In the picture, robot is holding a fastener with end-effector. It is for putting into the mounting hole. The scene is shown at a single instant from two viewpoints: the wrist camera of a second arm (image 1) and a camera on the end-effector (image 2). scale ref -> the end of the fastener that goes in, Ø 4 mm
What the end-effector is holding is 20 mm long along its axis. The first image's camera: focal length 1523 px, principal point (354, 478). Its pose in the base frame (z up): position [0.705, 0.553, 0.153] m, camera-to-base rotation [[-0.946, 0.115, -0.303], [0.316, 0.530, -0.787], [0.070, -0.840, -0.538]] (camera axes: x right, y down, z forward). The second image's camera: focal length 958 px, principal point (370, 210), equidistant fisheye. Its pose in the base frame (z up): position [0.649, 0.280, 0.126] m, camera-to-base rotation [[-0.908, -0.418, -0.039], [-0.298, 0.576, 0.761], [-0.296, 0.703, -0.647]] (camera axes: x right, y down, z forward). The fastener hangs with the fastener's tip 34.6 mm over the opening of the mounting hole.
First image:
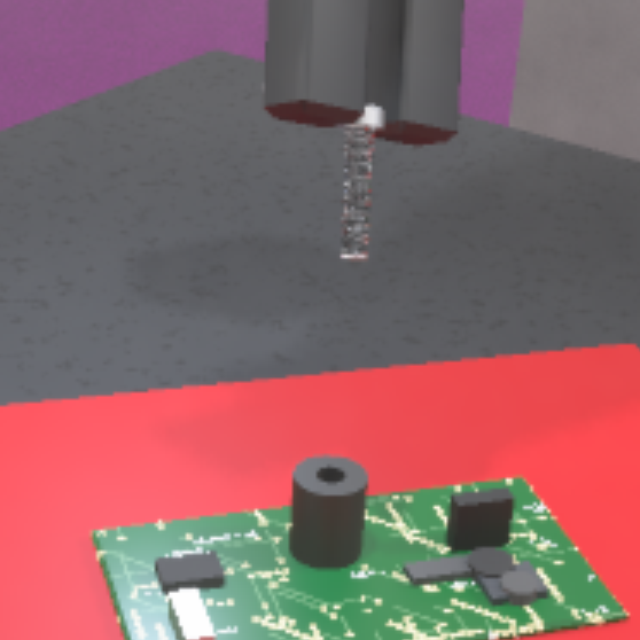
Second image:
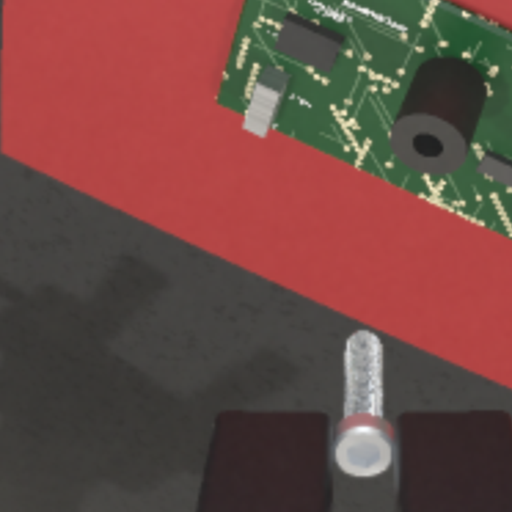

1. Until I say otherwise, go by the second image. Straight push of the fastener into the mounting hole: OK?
No. Tilt the fastener's rear end 11 degrees left and 27 degrees to the far side, pivoting on its tip. Shift the fastener 1.5 mm left and 0.6 mm to the far side. Then slide it straight in.
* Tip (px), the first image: (354, 258)
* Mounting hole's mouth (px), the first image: (330, 474)
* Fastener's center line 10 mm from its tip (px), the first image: (357, 184)
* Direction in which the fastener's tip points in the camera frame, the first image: [-0.04, 1.00, 0.06]
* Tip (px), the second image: (363, 344)
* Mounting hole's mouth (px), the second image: (427, 145)
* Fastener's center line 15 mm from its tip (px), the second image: (363, 422)
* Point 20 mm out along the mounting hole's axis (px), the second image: (386, 251)
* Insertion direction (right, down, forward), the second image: [0.30, -0.70, 0.65]
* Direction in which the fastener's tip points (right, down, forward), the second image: [-0.01, -0.40, 0.92]
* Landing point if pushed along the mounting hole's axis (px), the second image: (438, 146)
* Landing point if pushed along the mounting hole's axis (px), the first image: (338, 471)
